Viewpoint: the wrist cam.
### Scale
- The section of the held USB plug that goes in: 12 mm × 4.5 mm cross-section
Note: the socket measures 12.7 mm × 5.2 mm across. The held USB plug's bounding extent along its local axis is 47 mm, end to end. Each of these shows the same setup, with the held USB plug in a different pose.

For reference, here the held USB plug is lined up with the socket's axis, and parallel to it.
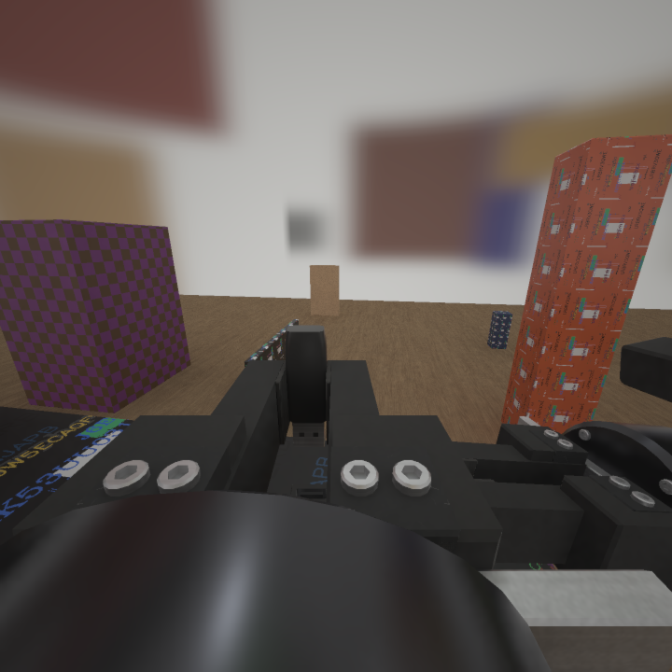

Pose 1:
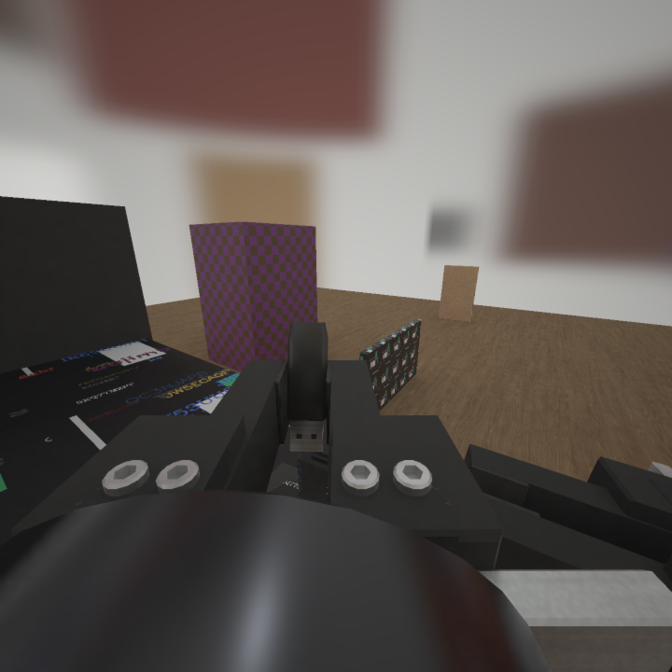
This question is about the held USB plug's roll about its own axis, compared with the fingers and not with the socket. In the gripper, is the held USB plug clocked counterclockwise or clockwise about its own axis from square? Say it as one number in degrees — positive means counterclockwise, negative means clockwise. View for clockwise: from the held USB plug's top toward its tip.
0
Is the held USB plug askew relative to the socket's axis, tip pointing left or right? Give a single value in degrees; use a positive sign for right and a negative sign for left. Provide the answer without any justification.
-3
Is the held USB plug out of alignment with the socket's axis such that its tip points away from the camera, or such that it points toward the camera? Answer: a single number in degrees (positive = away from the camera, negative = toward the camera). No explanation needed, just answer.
-16
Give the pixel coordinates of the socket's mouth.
[321, 457]
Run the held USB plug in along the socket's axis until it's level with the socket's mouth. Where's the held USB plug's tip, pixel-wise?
[307, 473]

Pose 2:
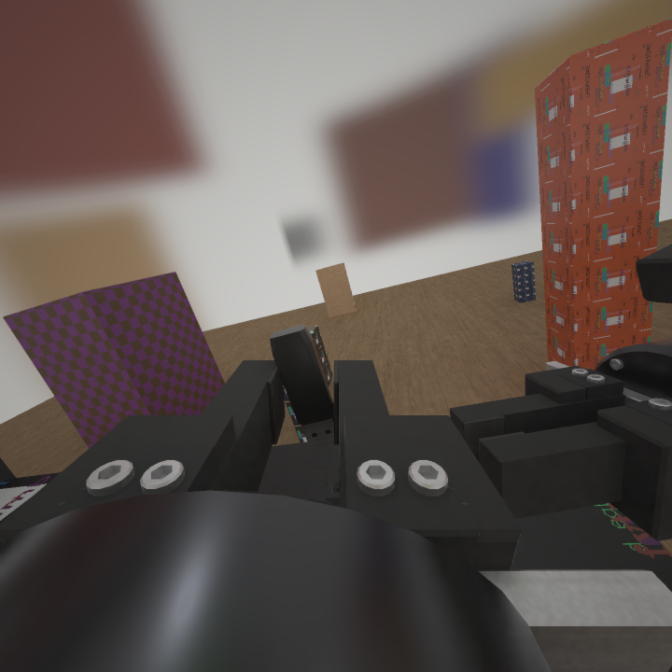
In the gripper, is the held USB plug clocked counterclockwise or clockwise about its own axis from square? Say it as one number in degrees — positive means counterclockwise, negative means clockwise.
0
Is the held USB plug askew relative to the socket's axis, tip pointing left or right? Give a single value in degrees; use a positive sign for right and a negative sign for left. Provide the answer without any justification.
0
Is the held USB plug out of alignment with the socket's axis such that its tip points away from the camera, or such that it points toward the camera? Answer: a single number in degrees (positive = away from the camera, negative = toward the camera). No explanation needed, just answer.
0
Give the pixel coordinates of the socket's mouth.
[345, 485]
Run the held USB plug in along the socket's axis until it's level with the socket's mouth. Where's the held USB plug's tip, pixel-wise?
[342, 490]

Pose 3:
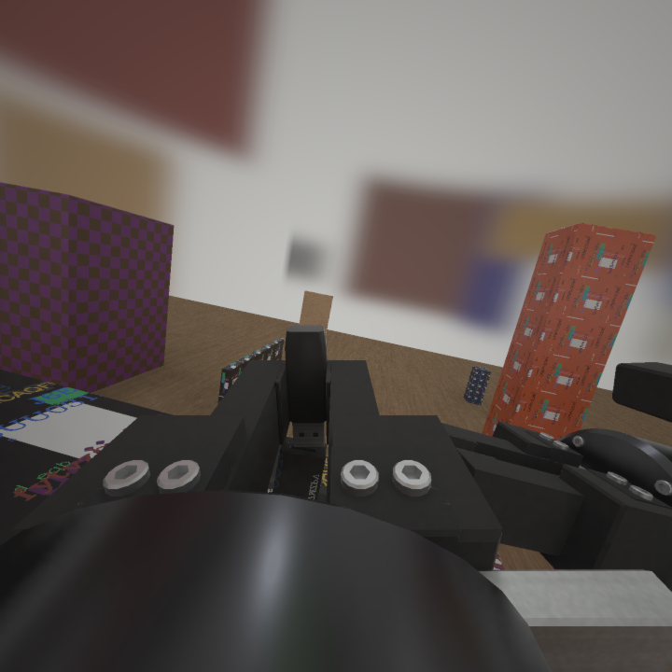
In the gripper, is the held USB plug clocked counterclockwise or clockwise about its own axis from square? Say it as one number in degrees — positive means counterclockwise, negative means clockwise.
0
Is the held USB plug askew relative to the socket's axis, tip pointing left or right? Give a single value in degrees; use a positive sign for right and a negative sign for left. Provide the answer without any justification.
11
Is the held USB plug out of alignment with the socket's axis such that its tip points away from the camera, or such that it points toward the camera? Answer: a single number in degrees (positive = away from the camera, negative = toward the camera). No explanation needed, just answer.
7
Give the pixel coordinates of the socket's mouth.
[304, 446]
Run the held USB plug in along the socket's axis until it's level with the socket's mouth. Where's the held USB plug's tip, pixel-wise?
[308, 446]

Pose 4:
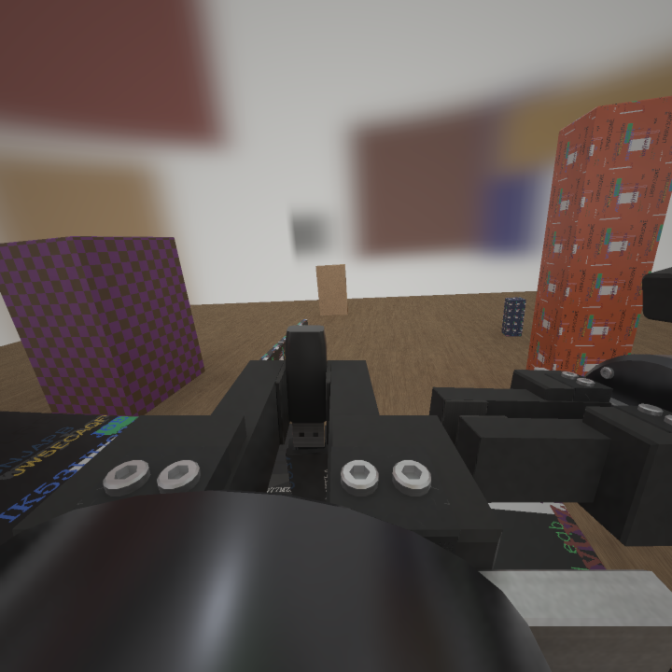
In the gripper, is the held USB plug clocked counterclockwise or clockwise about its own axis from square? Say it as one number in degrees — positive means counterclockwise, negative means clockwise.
0
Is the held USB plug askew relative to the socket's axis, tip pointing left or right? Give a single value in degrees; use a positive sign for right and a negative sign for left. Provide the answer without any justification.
-4
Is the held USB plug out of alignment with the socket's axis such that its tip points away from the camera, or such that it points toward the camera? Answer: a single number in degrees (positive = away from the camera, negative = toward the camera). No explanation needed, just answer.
1
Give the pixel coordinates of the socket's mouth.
[309, 444]
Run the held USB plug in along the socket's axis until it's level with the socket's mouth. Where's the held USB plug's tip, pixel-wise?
[309, 444]

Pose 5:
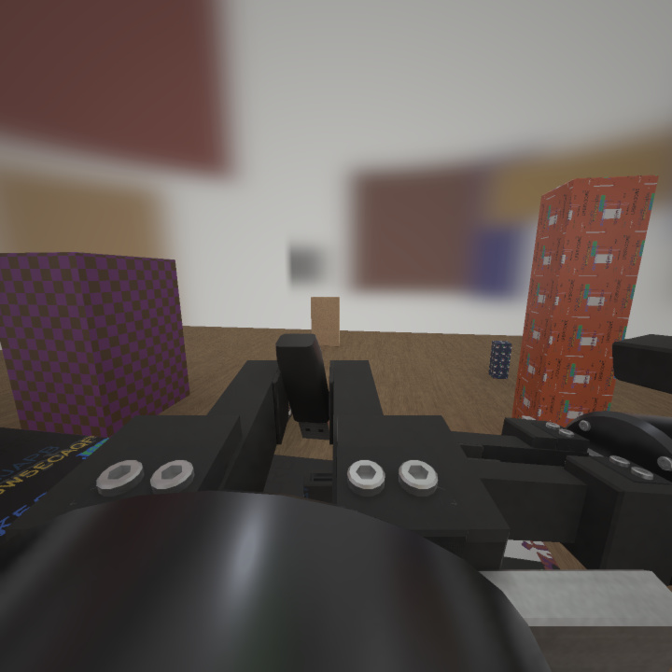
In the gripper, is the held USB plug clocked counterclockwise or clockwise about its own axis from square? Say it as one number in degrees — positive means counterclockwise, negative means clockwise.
-10
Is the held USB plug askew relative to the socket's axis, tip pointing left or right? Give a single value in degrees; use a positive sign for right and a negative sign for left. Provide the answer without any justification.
8
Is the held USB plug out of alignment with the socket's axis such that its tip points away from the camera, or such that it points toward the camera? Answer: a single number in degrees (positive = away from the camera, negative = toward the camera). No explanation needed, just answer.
20
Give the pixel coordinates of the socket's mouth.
[324, 477]
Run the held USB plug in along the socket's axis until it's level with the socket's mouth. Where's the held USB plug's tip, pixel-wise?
[318, 481]
